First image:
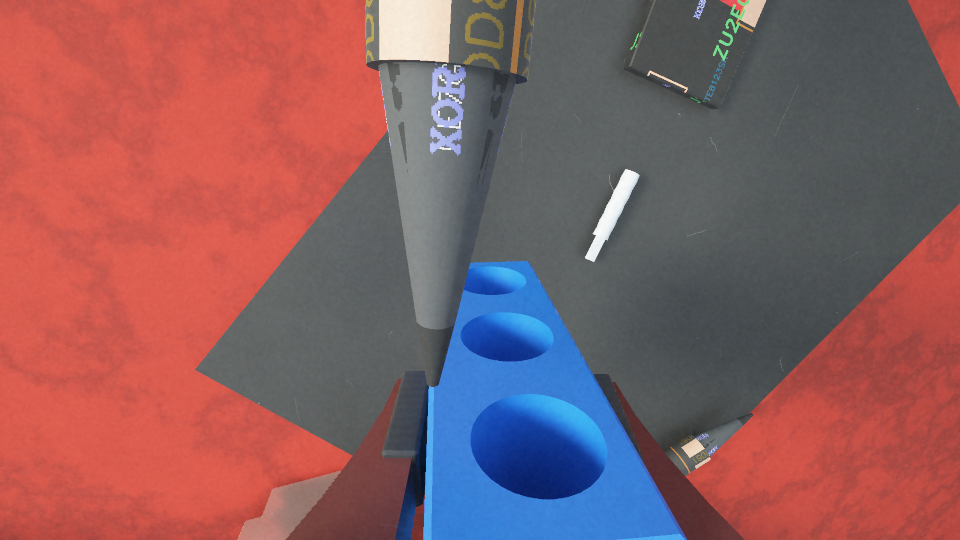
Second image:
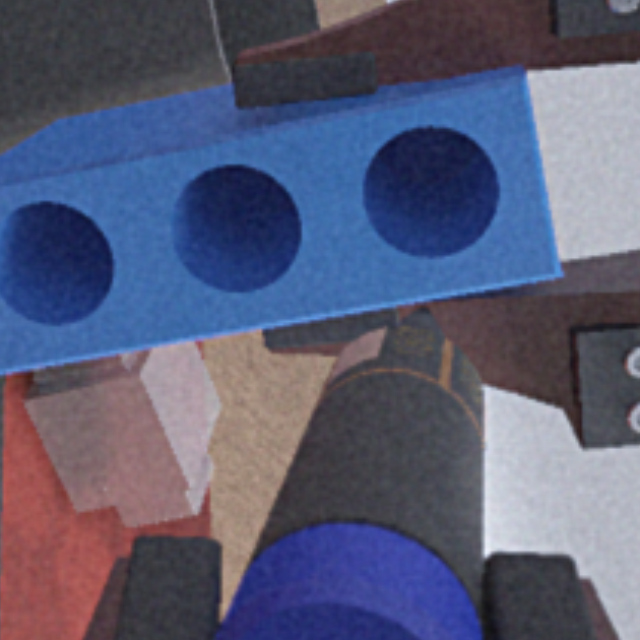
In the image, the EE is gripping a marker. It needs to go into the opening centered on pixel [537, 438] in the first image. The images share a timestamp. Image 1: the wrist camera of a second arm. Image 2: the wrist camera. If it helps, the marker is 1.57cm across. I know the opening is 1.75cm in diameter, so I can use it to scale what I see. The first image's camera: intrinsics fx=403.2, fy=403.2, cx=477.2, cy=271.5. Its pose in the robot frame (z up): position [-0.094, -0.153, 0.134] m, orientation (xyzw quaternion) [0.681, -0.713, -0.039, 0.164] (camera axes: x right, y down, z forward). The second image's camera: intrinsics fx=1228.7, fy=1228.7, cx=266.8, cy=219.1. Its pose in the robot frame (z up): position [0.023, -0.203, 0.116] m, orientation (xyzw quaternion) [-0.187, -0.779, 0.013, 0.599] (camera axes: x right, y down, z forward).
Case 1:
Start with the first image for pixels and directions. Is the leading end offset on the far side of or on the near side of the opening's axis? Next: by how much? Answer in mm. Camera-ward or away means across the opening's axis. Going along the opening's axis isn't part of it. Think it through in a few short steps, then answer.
The first image: leading end at [432, 383], opening at [537, 438]
The second image: leading end at [423, 311], opening at [430, 192]
Let g be the gap along the axis, d the offset away from the first image's camera, and s the offset to the right in the first image
s ≈ -13.6 mm
In the first image it looks 4.8 mm out along the axis: 0.71 g + 0.69 d + 0.12 s = 4.8
In the second image it looks -1.8 mm across the axis (right is positive): -1.0 d - 0.01 s = -1.8
Solving: g = 7.2 mm, d = 1.9 mm
Answer: Far side, 1.9 mm
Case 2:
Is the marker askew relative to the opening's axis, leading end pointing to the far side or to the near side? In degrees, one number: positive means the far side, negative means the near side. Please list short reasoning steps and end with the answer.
If it were straight, the marker would be seen about 52° from end-on
It's seen about 55° from end-on
Its back end leans 55 - 52 = 3° to the far side, so its leading end points to the near side
Answer: -3
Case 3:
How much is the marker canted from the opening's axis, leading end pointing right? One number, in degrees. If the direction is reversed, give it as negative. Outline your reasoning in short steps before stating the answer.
Leading end at [432, 383]
30 mm back along its center line: [445, 138]
If it were straight, that would be at [420, 138]
The difference has a component of 22.5 px right
At about 9.76 px/mm, that's 22.5 / 9.76 = 2.3 mm
Its back end leans asin(2.3 / 30) = 4° that way, so its leading end points left
Answer: -4
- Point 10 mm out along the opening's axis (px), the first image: [542, 375]
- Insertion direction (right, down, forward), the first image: [0.00, 0.92, 0.38]
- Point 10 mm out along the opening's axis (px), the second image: [431, 211]
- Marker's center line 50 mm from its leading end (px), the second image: [392, 456]
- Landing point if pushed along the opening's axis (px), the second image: [423, 294]
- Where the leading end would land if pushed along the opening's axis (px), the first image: [435, 425]
